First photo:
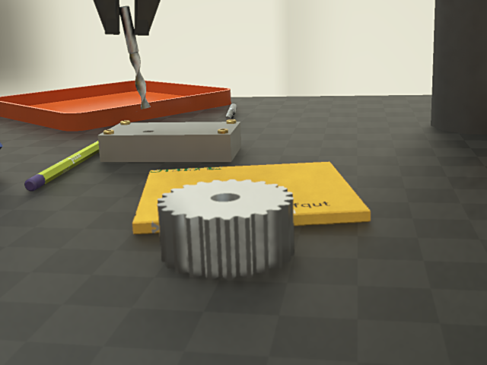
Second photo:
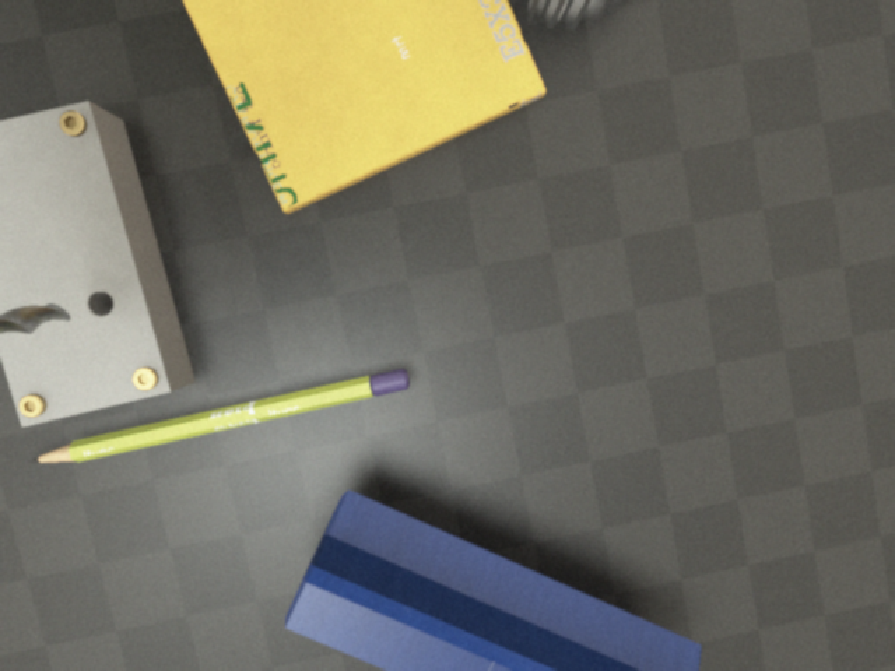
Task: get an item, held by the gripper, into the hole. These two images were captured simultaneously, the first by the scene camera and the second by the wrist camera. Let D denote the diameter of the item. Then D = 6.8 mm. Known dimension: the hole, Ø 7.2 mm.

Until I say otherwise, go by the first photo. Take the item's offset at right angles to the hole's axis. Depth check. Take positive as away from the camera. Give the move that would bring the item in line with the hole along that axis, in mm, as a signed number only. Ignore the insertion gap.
-2.8
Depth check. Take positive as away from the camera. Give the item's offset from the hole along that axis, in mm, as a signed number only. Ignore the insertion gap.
+2.8
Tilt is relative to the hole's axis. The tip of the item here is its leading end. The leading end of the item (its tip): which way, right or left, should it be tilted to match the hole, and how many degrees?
Left, 8°
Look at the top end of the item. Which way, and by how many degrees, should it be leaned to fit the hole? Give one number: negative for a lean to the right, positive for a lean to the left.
-8°
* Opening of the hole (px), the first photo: (148, 131)
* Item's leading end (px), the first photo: (145, 108)
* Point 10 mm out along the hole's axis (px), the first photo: (147, 116)
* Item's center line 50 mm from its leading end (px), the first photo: (128, 29)
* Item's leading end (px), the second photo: (58, 312)
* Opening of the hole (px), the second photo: (100, 303)
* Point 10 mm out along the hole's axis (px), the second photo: (78, 304)
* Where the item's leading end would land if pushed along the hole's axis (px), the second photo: (93, 310)
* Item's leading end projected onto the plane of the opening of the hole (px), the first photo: (147, 130)
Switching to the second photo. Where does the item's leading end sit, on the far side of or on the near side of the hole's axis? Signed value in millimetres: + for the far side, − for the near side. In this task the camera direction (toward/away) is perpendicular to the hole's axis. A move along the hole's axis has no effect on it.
2.1
